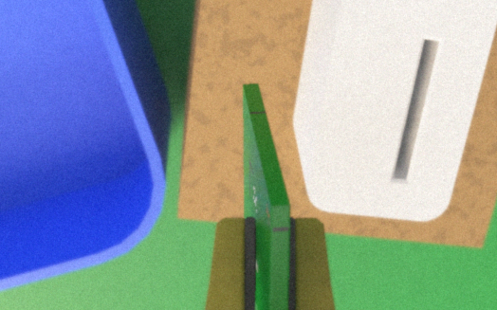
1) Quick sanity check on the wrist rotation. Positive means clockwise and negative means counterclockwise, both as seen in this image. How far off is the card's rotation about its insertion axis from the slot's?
-8°
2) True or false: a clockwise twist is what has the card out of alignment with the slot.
False
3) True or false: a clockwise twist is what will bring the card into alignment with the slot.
True
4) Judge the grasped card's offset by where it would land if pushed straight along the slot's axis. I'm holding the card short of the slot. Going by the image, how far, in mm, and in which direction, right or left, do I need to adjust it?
26 mm, right
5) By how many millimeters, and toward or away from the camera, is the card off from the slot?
10 mm toward the camera.
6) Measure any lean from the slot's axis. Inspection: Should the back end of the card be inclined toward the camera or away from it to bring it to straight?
The back end should be inclined 5° toward the camera.
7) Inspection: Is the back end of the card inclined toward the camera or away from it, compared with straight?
The back end is inclined 5° away from the camera.
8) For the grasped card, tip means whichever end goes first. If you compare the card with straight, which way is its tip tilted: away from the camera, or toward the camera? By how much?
Toward the camera, 5 degrees
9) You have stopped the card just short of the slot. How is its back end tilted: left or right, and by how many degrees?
Right, 2°
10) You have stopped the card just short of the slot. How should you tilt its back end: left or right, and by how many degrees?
Left, 2°
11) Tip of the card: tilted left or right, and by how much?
Left by 2°
